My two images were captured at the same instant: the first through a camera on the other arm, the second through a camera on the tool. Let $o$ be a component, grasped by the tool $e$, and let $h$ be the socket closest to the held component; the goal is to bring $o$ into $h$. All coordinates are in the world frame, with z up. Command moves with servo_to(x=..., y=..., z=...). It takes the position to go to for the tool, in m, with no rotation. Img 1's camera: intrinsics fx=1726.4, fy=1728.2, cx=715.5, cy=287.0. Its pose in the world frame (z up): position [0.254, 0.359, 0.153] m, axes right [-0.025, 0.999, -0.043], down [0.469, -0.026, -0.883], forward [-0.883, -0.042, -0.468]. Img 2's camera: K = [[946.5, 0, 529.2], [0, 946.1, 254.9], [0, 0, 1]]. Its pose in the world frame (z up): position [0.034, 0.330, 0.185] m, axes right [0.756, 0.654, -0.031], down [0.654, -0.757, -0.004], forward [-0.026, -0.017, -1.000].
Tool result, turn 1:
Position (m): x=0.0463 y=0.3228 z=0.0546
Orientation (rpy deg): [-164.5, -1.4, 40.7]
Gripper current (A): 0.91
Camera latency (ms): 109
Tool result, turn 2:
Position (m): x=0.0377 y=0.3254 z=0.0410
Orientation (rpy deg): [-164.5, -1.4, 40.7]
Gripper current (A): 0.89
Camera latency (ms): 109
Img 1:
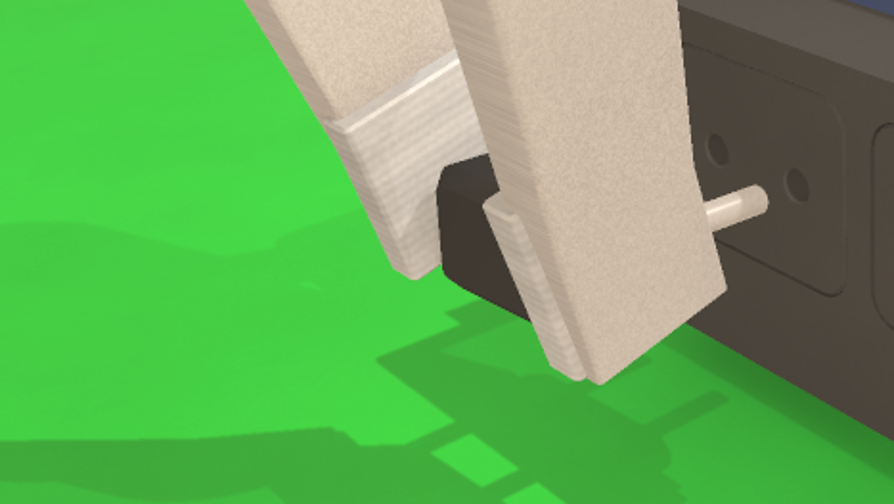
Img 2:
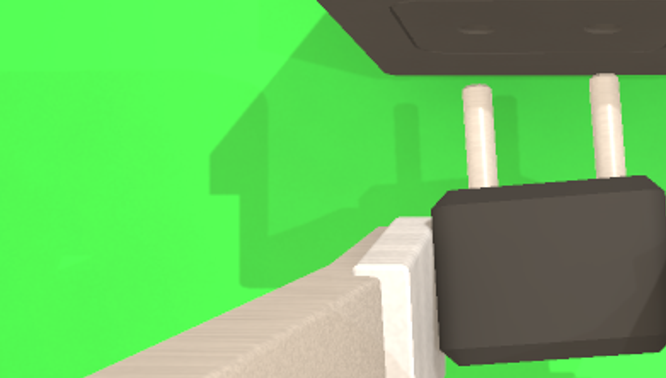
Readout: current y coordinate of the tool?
0.3254 m
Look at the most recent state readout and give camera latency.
109 ms
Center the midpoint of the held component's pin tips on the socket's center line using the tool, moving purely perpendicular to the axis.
servo_to(x=0.0377, y=0.3254, z=0.0409)
